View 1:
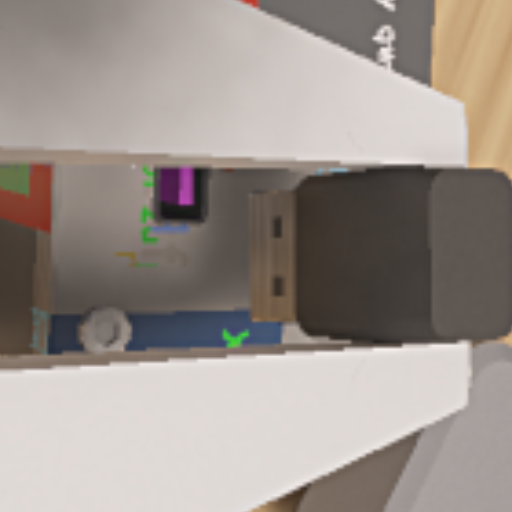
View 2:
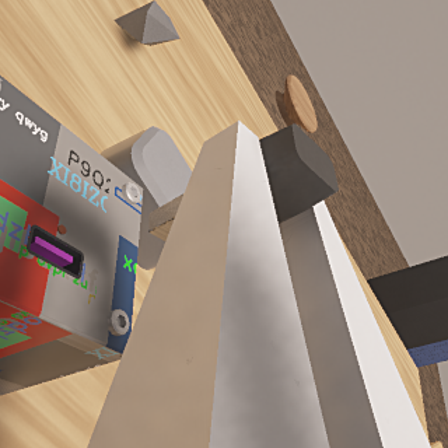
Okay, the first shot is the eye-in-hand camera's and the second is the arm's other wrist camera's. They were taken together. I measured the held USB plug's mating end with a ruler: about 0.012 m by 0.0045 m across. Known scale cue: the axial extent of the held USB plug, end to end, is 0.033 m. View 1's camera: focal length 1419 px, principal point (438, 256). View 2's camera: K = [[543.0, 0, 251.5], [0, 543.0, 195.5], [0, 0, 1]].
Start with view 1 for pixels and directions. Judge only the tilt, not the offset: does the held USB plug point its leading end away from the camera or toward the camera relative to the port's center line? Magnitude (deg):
0°

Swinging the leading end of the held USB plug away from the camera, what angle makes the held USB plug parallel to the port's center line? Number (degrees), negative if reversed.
0

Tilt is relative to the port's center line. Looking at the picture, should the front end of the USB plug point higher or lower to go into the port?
higher

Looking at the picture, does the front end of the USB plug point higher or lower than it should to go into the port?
lower

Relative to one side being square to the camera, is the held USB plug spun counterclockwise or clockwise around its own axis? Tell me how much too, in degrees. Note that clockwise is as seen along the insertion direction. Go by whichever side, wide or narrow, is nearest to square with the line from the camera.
0°

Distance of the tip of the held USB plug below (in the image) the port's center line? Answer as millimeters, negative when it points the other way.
8

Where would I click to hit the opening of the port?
(182, 160)

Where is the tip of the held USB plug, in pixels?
(269, 256)

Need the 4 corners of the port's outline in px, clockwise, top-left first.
(162, 100), (206, 103), (201, 218), (158, 218)

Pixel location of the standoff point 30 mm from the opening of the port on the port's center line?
(317, 181)

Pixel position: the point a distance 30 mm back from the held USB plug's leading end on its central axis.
(455, 254)

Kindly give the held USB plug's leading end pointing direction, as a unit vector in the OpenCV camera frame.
[-0.57, 0.01, 0.82]

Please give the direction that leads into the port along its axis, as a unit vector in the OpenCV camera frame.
[-0.55, -0.12, 0.83]

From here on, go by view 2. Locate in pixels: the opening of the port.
(56, 252)

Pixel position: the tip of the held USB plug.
(171, 235)

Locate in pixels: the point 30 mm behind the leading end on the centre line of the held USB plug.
(303, 165)

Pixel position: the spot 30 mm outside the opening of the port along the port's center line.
(182, 200)

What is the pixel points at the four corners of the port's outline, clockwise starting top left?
(34, 227), (81, 255), (78, 276), (29, 249)

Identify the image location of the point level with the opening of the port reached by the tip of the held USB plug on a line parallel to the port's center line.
(85, 269)

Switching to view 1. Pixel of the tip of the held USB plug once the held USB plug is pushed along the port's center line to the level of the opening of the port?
(177, 232)

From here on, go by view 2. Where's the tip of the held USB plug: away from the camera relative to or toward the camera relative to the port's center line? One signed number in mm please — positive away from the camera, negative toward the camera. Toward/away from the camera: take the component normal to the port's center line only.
6

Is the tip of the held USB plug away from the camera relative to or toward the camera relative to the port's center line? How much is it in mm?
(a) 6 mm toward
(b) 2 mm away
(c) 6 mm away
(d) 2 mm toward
c
